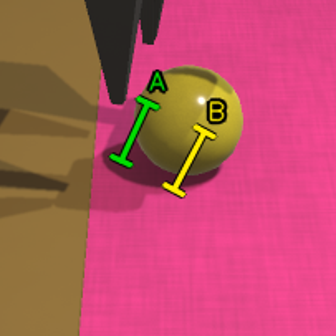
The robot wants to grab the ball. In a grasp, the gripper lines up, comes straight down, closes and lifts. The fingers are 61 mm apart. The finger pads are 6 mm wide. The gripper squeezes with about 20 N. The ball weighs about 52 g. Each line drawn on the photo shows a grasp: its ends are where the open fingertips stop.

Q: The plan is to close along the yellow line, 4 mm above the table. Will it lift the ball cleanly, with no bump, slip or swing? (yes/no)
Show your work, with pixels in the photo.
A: Open fingertips: (173, 189) and (204, 131)
Way in: clear.
The fingers overlap it by 51 mm from their tips.
Width at the pads: 54 mm
Once gripped, the pads press on it head-on.
Weight: about 52 g
Center of mass: (188, 120), 1 mm horizontally from the middle of where it's gripped
The pads can hold that.
Answer: yes
